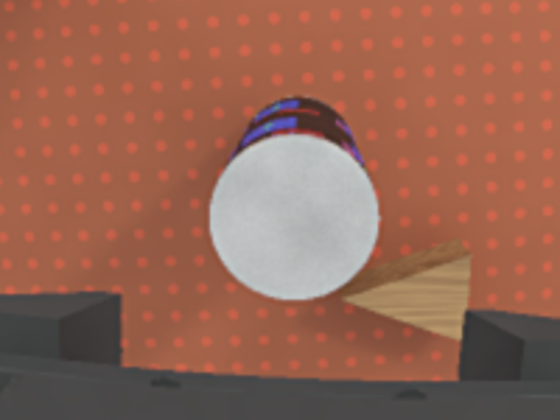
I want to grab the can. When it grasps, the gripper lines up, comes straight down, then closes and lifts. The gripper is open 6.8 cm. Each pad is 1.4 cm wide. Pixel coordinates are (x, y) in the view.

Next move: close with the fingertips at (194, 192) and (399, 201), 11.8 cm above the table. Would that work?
Yes
